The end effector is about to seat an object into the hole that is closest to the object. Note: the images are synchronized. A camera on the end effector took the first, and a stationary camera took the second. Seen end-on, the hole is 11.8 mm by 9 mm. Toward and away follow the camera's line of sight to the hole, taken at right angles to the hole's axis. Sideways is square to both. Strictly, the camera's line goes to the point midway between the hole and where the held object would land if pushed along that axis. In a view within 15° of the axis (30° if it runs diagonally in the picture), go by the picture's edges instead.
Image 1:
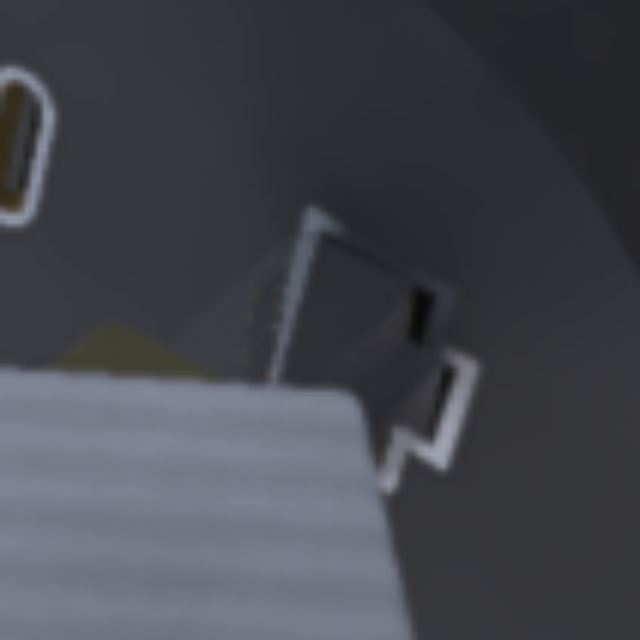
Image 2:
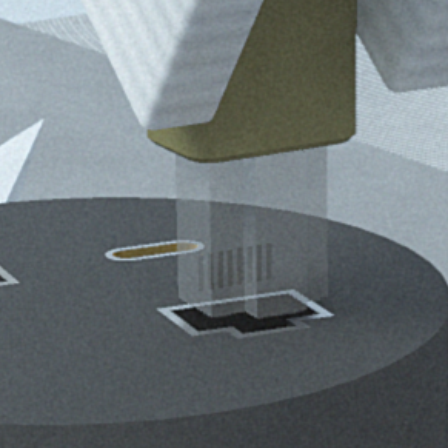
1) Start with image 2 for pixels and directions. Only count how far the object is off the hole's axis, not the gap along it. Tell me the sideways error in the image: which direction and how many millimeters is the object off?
Right, 1 mm
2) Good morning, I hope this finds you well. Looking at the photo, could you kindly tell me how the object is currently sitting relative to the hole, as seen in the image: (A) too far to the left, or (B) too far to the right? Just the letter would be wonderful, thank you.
B
